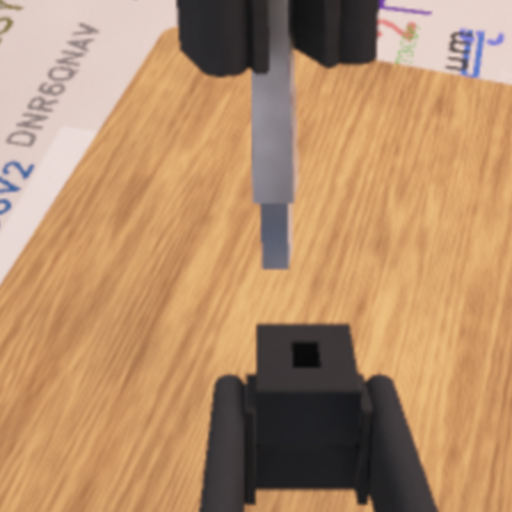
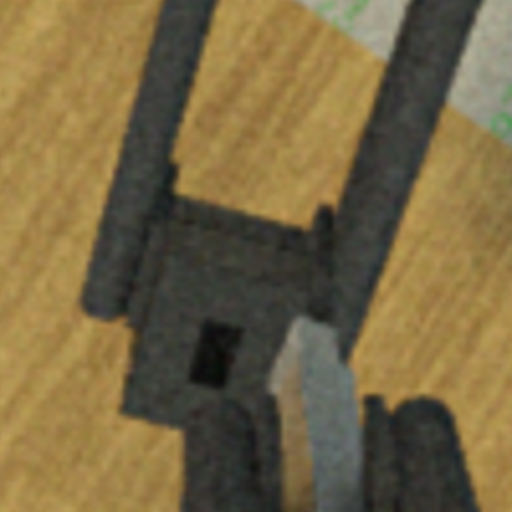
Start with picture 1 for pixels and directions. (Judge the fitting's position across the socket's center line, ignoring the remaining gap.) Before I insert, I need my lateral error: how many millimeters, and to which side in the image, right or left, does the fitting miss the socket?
5.4 mm, left
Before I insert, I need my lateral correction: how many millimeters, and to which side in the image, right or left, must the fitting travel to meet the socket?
5.4 mm, right
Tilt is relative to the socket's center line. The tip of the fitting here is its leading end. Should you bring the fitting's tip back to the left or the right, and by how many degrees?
The left, 2°
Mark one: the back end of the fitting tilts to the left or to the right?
left
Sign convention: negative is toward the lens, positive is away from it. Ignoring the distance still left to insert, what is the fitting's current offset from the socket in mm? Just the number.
-15.0
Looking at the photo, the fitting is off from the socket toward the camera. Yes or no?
Yes
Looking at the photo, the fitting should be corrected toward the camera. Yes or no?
No
